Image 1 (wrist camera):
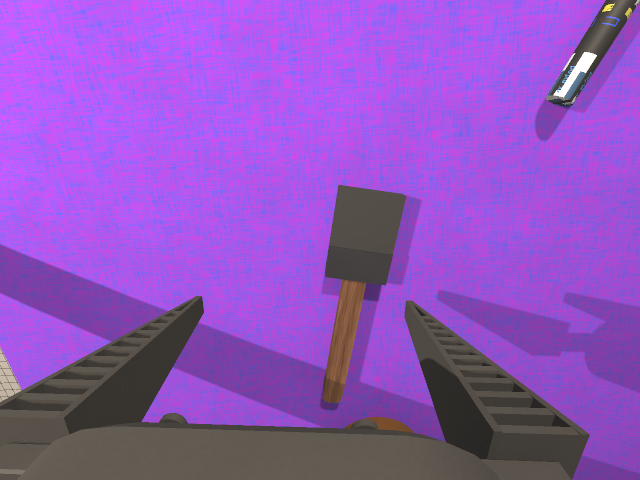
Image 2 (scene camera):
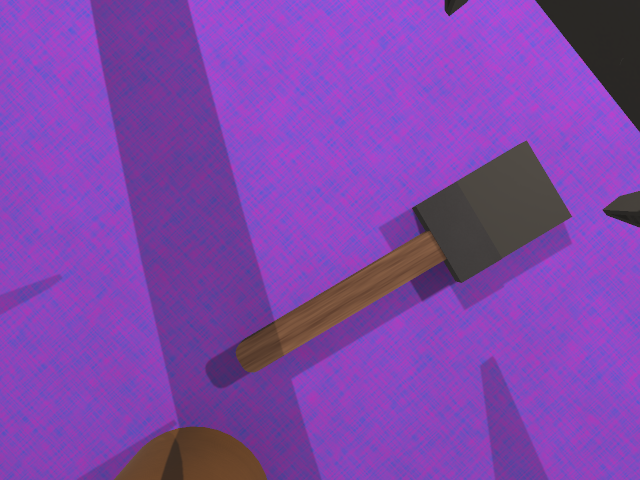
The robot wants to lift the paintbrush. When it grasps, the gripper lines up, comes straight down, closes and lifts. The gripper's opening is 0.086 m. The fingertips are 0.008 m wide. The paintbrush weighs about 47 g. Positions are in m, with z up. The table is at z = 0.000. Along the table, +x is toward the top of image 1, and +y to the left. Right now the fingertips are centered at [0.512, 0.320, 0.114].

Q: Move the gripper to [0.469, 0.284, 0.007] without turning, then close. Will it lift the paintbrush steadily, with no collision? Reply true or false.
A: true

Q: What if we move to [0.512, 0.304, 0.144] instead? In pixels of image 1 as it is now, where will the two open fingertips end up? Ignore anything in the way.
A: [215, 351] and [477, 357]

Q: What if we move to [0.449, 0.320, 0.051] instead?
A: [251, 335] and [374, 338]
